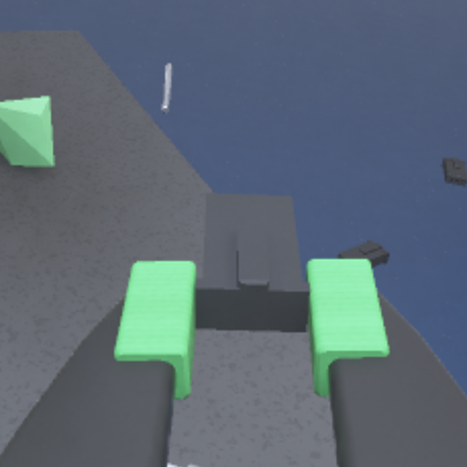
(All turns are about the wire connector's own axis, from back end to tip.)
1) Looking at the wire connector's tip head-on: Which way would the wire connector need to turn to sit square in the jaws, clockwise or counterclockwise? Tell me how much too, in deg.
clockwise, 4°
